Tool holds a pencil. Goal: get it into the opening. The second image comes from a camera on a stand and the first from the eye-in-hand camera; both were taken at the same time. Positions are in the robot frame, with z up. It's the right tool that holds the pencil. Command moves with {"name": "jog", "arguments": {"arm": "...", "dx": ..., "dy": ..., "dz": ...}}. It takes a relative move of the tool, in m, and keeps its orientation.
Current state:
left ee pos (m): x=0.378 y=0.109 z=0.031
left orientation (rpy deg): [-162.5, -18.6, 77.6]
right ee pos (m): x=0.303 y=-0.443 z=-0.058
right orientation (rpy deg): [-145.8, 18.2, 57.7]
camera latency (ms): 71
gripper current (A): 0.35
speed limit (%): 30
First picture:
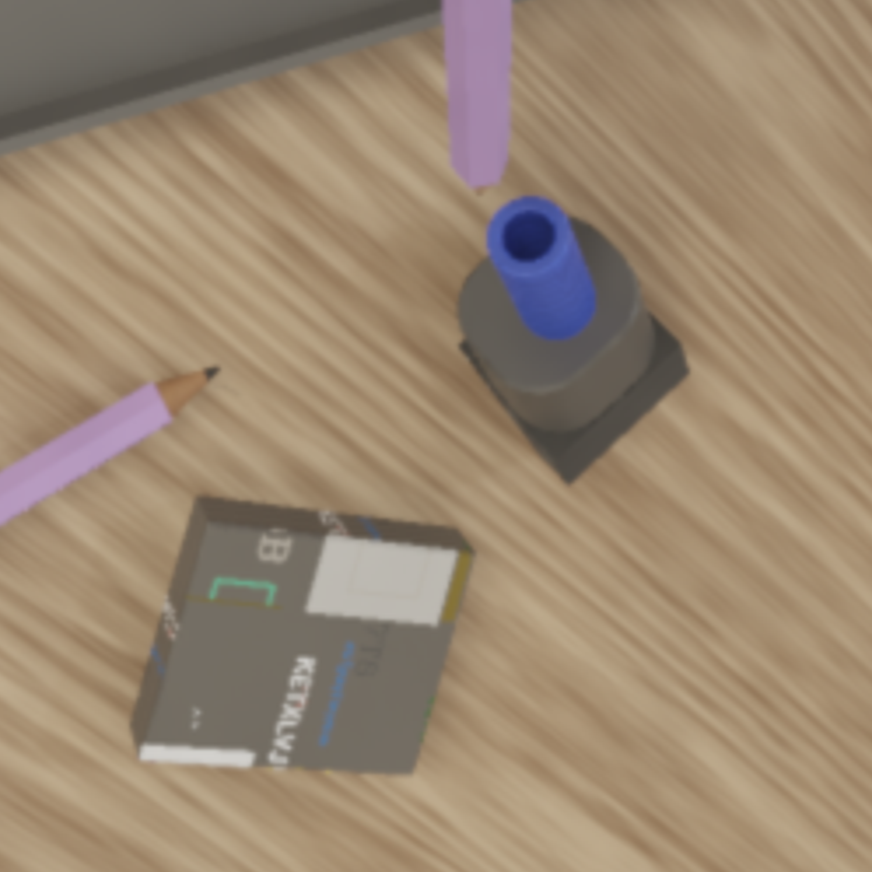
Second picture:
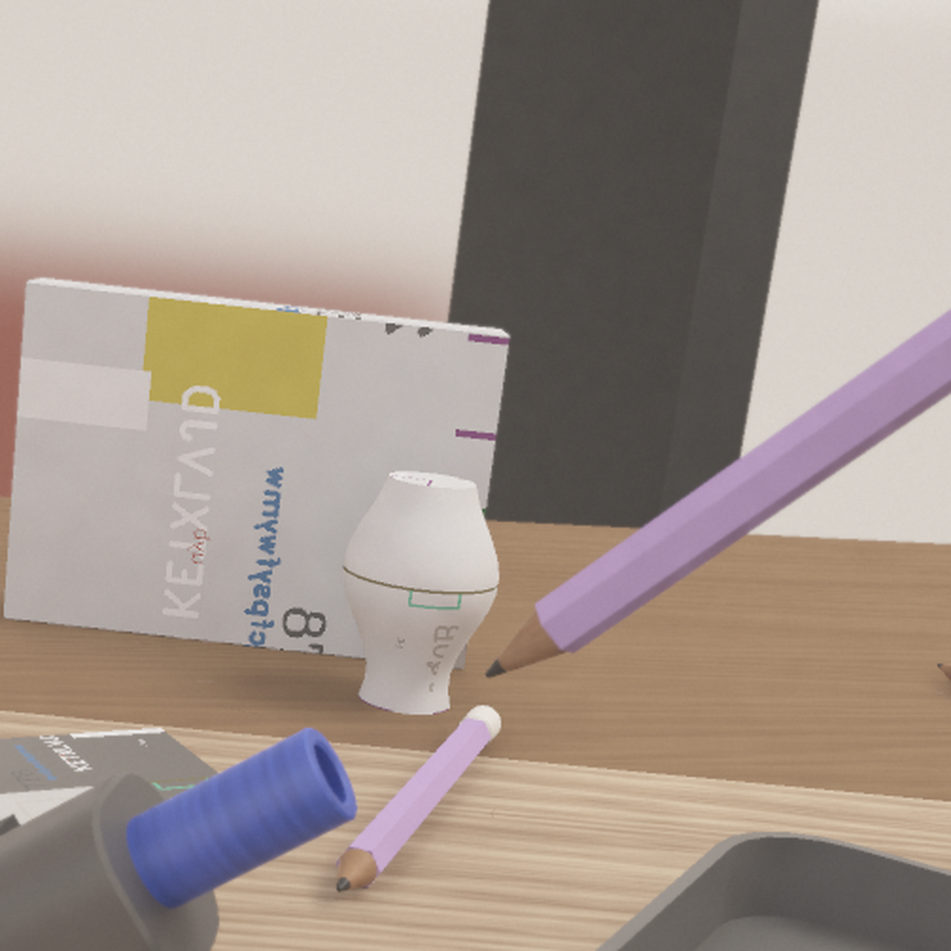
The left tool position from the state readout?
x=0.378 y=0.109 z=0.031
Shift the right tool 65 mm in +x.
{"name": "jog", "arguments": {"arm": "right", "dx": 0.065, "dy": 0.000, "dz": 0.000}}
